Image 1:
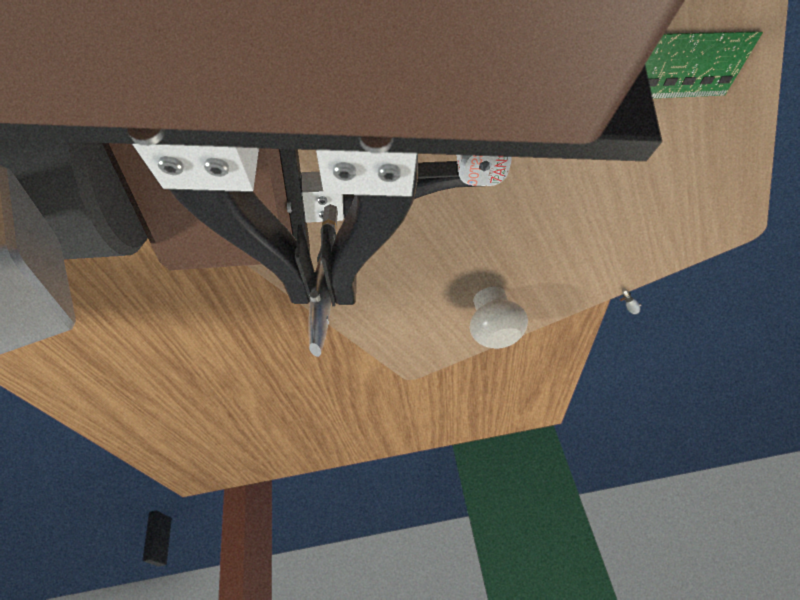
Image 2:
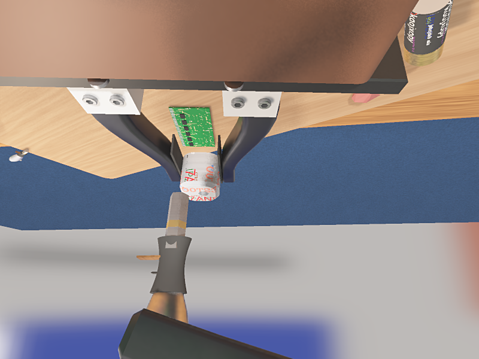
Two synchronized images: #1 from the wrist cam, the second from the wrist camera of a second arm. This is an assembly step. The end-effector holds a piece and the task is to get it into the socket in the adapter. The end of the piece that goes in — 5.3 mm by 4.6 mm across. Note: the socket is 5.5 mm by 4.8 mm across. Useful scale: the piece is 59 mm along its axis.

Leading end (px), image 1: [331, 209]
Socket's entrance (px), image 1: [485, 166]
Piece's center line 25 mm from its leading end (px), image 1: [325, 261]
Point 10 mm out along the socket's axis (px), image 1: [487, 182]
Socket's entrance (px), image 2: [203, 193]
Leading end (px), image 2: [179, 195]
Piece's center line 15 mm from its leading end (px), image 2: [173, 249]
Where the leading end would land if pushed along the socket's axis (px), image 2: [189, 113]
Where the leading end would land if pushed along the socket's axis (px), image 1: [337, 158]
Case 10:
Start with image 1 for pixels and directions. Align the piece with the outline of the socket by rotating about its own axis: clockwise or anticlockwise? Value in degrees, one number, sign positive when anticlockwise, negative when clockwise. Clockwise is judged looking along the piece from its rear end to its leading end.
-7
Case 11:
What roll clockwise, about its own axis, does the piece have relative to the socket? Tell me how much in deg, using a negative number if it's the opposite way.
-7
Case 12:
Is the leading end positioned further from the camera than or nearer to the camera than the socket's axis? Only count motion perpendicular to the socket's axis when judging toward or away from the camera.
Nearer
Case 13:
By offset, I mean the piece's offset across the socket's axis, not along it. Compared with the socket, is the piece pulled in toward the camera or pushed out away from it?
Pulled in
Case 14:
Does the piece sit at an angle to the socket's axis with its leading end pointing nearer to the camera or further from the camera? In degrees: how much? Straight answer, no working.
0°
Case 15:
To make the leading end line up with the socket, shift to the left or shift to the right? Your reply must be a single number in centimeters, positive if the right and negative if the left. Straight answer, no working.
5.9
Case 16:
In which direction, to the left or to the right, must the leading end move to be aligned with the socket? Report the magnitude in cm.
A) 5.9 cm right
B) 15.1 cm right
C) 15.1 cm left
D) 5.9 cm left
A
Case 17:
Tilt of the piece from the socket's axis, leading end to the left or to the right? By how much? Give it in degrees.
0°
